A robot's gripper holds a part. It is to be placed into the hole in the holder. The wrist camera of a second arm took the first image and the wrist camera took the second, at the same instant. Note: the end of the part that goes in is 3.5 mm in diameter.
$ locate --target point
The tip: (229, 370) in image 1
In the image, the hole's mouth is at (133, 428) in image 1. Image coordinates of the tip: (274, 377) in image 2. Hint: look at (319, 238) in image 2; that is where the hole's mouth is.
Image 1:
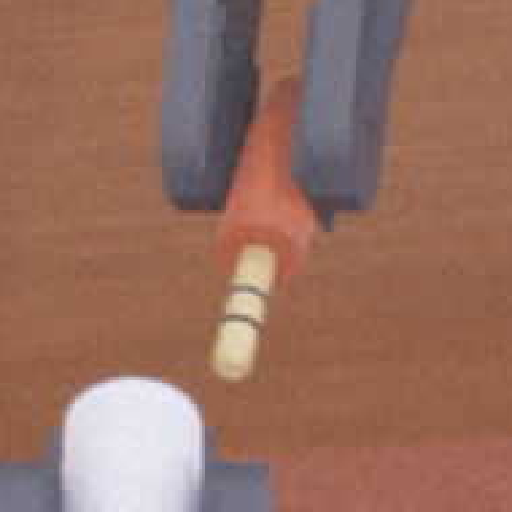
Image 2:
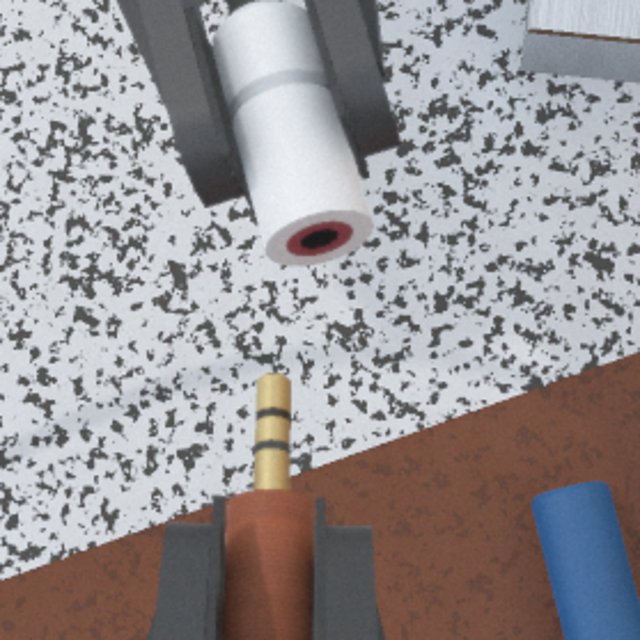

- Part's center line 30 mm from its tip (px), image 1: (289, 135)
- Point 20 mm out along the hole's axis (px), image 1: (135, 269)
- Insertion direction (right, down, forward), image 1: [0.00, 0.65, -0.76]
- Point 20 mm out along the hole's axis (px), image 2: (369, 419)
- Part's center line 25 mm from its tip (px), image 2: (268, 615)
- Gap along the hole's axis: 11.2 mm
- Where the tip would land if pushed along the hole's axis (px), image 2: (249, 280)
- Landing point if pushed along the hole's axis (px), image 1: (233, 463)
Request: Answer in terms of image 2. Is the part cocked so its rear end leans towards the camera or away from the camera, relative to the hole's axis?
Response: Towards
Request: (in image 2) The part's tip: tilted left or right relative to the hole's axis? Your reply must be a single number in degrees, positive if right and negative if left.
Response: 14
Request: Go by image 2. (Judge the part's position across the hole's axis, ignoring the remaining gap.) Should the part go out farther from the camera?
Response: No
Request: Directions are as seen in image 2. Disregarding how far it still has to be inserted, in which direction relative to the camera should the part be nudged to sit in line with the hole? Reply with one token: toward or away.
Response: toward
